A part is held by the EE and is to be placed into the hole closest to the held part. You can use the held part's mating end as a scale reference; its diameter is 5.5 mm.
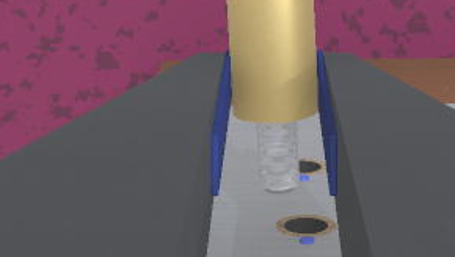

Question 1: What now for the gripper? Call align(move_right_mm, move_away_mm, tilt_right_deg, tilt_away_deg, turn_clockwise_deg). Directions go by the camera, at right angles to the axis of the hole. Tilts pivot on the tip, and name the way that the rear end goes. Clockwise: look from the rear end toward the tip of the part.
align(3.5, 0.5, 2, 0, 0)
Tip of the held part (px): [280, 189]
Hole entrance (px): [306, 225]
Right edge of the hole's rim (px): [328, 225]
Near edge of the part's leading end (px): [279, 194]
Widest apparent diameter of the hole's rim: 45 px
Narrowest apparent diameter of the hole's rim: 16 px
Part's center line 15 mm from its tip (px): [274, 82]
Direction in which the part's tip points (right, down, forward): [0.05, 0.99, 0.11]
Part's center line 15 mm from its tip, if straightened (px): [279, 82]
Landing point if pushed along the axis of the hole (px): [280, 227]
